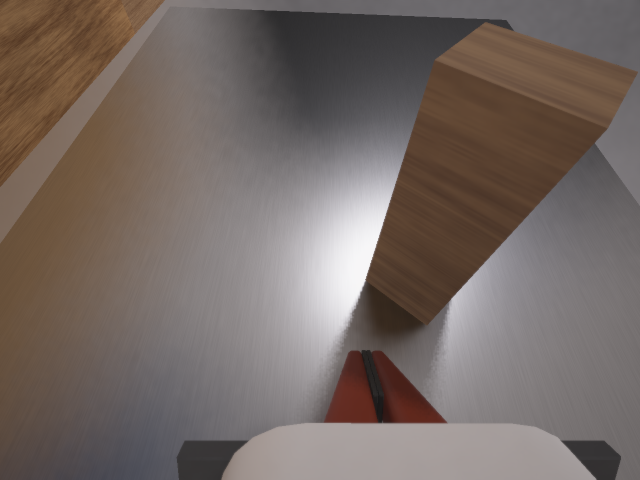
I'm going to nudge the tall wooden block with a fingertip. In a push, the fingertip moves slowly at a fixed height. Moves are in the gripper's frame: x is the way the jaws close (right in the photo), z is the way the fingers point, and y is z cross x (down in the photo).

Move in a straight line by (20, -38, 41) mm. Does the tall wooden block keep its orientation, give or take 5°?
No
